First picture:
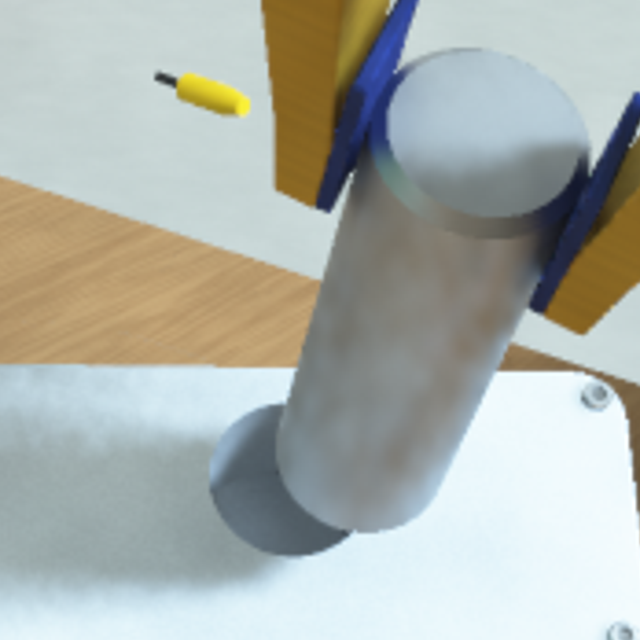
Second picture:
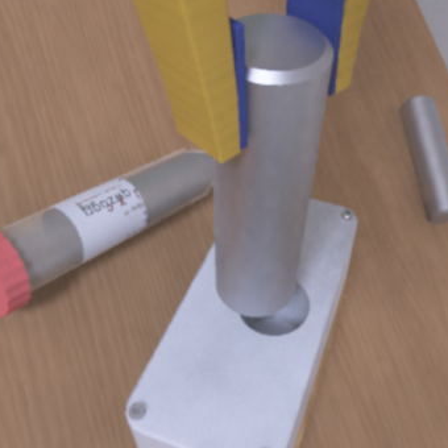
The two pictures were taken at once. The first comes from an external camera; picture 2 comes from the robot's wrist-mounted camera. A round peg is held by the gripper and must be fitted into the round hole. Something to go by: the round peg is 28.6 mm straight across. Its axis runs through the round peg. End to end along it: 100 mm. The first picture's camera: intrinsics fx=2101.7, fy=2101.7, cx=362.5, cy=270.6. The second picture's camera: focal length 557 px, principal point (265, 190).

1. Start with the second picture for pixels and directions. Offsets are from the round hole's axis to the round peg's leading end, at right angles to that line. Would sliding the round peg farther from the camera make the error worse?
No
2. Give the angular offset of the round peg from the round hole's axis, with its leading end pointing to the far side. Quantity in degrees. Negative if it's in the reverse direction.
+1
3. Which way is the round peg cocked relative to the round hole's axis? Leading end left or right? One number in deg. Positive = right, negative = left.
-2
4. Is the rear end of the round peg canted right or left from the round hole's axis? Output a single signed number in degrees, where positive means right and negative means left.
+2
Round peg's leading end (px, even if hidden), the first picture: (359, 457)
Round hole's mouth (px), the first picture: (291, 478)
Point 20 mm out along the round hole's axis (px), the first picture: (305, 435)
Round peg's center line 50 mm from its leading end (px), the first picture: (413, 317)
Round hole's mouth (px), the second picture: (273, 303)
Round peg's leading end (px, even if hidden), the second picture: (255, 284)
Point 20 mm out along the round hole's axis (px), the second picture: (275, 273)
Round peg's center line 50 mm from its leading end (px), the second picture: (262, 189)
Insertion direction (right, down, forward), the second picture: [-0.02, 0.70, 0.71]
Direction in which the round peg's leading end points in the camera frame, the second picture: [-0.05, 0.69, 0.73]
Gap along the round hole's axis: 21.9 mm
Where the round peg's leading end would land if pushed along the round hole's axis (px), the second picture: (254, 317)
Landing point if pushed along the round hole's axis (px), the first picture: (341, 503)
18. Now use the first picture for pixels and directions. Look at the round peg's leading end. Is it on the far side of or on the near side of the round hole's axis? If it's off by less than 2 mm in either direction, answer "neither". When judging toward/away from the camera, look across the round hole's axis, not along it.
neither
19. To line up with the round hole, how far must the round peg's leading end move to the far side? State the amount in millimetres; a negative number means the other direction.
+1.2
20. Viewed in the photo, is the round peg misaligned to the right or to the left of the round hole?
Right
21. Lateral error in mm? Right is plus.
9.8 mm
